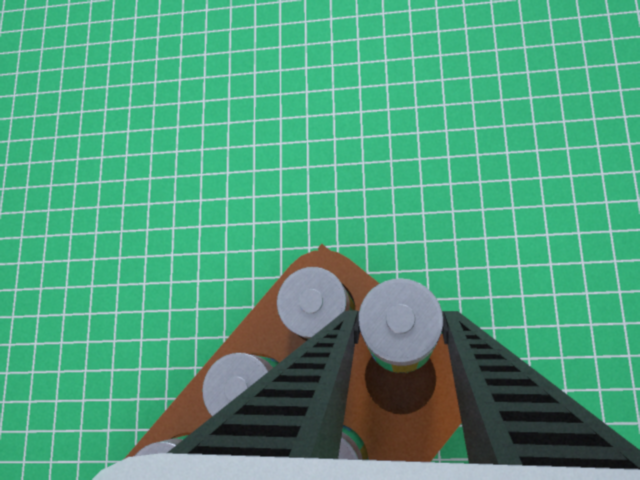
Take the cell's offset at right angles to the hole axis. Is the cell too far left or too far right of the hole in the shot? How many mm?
Right, 1 mm

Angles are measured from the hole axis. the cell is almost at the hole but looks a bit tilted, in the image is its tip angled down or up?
its tip is angled down.

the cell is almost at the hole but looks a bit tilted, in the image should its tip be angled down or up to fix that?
its tip should be angled up.

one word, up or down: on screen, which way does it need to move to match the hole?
down
